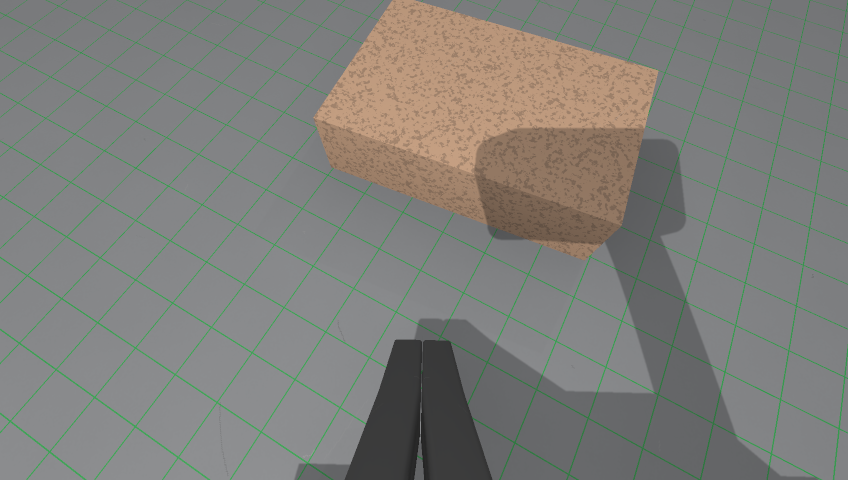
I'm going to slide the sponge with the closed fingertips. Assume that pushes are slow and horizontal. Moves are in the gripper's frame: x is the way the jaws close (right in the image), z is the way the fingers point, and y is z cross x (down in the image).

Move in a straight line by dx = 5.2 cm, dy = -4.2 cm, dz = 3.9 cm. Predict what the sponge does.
It slides, and turns counterclockwise by about 20° (seen from above).

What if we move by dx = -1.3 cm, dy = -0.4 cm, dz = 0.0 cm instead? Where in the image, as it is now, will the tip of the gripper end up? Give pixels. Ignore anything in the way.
(374, 351)

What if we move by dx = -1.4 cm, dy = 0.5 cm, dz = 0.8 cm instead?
(374, 358)
